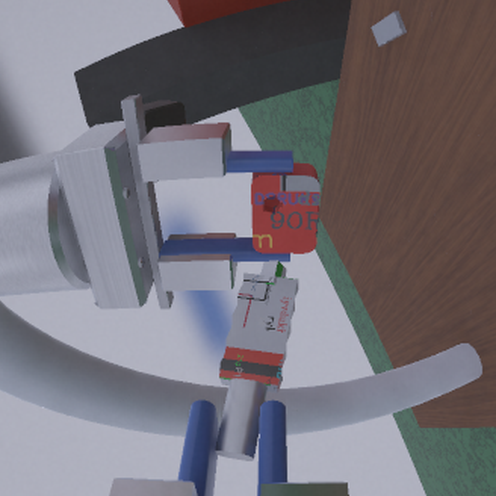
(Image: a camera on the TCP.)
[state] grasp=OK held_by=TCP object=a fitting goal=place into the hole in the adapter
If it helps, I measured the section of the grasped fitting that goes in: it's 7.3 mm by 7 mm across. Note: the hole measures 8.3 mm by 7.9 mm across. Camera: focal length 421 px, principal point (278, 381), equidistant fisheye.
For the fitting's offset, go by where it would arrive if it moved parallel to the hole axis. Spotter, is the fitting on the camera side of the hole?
Yes
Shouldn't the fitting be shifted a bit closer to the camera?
No
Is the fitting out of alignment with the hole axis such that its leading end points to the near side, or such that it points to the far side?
near side
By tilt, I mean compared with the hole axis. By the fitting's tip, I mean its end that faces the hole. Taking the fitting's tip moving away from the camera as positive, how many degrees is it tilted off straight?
-17°
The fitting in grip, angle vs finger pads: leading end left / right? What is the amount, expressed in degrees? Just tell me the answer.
right, 9 degrees
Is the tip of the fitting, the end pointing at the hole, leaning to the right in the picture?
Yes
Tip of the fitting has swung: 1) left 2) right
2
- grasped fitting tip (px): (274, 267)
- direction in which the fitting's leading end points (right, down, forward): [0.16, -0.90, 0.40]
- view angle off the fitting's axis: 51 degrees
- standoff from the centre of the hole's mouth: 52.9 mm
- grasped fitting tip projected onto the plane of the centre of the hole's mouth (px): (274, 197)
